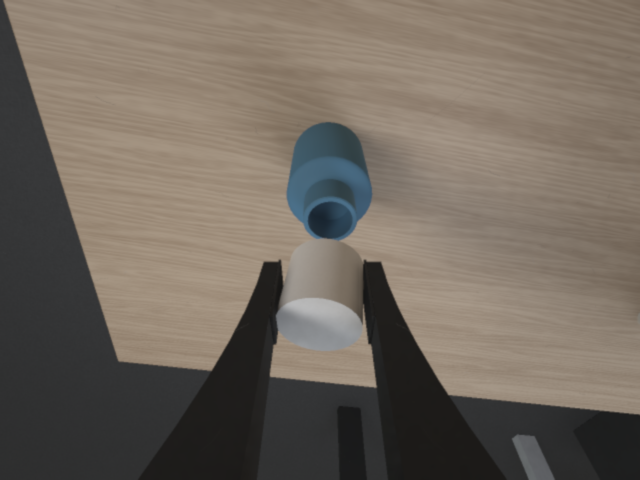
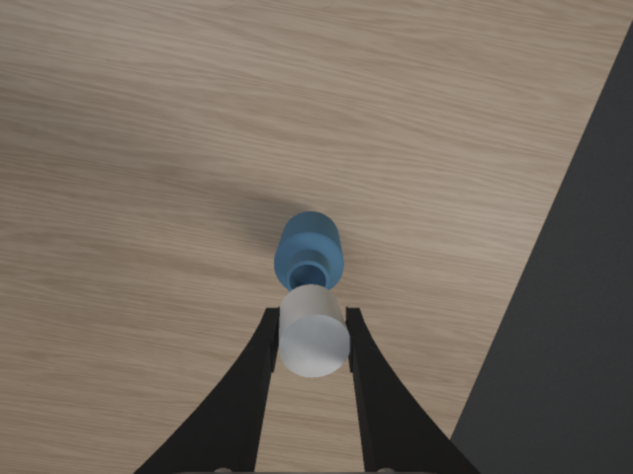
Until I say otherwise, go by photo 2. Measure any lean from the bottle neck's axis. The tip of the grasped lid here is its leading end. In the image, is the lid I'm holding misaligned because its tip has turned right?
No
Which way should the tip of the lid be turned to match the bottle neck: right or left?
Right
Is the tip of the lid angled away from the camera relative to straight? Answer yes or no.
yes
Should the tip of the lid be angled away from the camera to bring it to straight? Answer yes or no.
no
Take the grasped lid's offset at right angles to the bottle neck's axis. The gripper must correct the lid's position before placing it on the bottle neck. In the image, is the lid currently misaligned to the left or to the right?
To the right
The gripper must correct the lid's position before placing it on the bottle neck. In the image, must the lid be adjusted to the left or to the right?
To the left
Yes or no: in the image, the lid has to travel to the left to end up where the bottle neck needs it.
Yes
